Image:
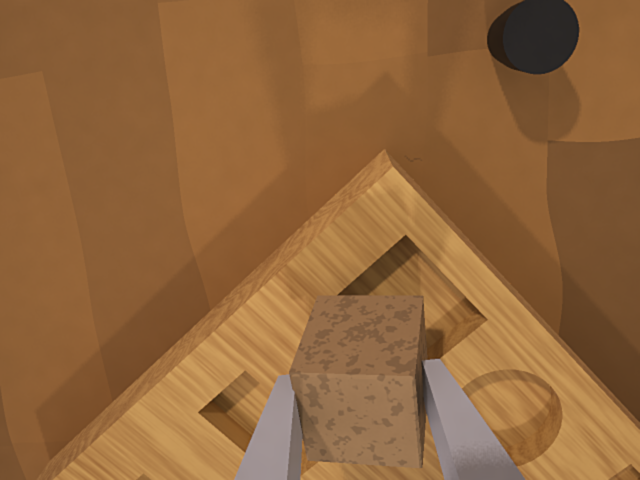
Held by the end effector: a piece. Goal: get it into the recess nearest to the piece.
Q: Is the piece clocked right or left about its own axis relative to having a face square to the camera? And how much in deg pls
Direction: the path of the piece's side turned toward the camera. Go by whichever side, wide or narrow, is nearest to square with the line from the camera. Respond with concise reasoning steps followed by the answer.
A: Across its leading end, its midline runs from (327, 335) to (423, 337)
Square to the camera, that would run from (327, 326) to (423, 347)
So it's rolled about 15° left
Answer: 15 degrees left
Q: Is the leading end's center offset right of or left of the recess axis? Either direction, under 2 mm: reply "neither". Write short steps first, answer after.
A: Leading end at (374, 336), recess at (400, 317)
Gap along the axis ≈ 5.5 mm
Pushed straight in, it lands at (373, 326)
Its miss has a component of 28.5 px left
Scale that way ≈ 4.1 px/mm
Offset = 28.5 / 4.1 = 7.0 mm
Answer: left
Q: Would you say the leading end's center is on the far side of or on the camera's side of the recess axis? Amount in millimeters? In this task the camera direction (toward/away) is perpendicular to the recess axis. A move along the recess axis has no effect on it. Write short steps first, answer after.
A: Leading end at (374, 336), recess at (400, 317)
Gap along the axis ≈ 5.5 mm
Pushed straight in, it lands at (373, 326)
Its miss has a component of 3.7 px away from the camera
Scale that way ≈ 3.72 px/mm
Offset = 3.7 / 3.72 = 1.0 mm
Answer: 1.0 mm to the far side
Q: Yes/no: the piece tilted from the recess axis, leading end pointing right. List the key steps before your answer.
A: Leading end at (374, 336)
20 mm back along its center line: (362, 396)
If it were straight, that would be at (380, 381)
The difference has a component of 21.0 px left
At about 4.86 px/mm, that's 21.0 / 4.86 = 4.3 mm
Its tail end leans asin(4.3 / 20) = 12° that way, so its leading end points right
Answer: yes
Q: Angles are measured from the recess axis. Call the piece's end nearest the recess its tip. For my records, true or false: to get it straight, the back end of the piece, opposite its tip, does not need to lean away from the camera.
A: True
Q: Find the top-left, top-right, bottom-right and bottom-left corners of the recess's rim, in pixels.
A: (313, 315), (405, 234), (487, 319), (396, 394)
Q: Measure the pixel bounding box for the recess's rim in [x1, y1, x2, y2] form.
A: [313, 234, 487, 394]
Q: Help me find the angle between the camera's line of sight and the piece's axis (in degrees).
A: 39
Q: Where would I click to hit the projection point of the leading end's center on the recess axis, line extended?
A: (403, 327)
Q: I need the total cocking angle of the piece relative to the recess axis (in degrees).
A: 16
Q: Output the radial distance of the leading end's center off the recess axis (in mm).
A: 7.0
